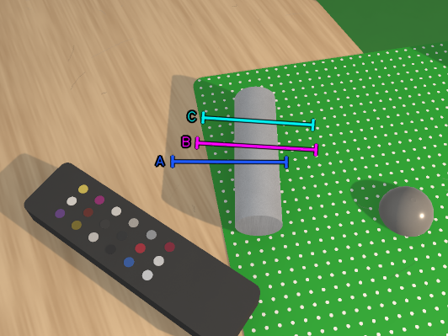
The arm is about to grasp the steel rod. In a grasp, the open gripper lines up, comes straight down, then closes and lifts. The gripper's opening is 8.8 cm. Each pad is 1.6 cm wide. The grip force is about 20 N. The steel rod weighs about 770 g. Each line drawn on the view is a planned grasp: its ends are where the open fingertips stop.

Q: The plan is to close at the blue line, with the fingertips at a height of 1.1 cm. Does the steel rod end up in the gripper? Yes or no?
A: Yes
